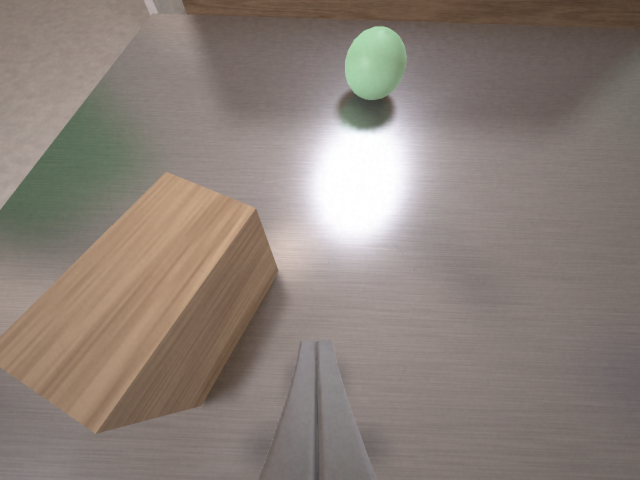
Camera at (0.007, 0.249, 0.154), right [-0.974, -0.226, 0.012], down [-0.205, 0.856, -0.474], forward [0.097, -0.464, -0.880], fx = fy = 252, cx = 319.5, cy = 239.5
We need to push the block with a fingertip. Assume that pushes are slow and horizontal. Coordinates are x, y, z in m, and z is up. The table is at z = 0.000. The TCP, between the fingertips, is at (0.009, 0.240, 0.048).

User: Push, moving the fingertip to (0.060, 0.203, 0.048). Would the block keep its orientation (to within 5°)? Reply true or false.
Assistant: false
